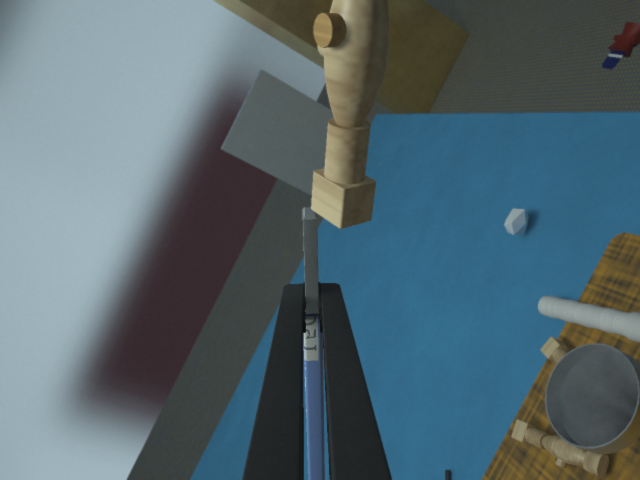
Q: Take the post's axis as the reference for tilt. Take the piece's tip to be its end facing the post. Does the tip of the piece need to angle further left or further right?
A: Further right

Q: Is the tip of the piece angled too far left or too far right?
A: Too far left

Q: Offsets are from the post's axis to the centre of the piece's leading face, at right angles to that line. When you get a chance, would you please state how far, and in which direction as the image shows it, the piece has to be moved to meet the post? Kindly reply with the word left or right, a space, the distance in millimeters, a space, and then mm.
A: left 8 mm

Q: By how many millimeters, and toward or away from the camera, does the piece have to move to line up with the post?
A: 9 mm away from the camera.

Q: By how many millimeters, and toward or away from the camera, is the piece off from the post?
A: 9 mm toward the camera.

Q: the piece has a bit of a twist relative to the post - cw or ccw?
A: ccw

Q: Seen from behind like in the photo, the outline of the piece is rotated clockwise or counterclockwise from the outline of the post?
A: counterclockwise

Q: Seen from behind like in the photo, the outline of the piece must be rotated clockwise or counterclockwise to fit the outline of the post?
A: clockwise
